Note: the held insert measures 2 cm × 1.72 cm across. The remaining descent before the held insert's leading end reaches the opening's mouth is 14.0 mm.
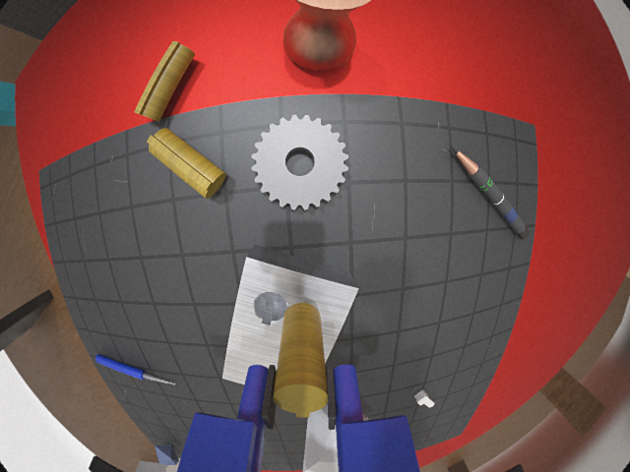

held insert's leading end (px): x=302, y=318
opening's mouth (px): x=270, y=308
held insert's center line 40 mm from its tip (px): x=300, y=384
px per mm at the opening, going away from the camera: 1.6
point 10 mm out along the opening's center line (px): x=268, y=318
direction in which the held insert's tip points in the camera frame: [-0.03, -0.28, 0.96]
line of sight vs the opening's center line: 31°
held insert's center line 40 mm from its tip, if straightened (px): x=304, y=380
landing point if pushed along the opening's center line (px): x=301, y=303
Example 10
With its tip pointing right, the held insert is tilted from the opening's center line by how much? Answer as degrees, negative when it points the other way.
1
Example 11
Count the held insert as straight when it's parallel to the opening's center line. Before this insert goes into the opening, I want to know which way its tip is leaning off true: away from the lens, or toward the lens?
Toward the lens
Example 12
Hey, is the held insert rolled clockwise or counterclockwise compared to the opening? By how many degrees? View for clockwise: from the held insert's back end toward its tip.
counterclockwise, 20°
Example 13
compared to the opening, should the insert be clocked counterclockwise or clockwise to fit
clockwise
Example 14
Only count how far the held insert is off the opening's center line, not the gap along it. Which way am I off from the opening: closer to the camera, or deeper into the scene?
Closer to the camera.
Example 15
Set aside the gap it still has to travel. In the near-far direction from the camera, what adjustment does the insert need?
Move it farther from the camera.
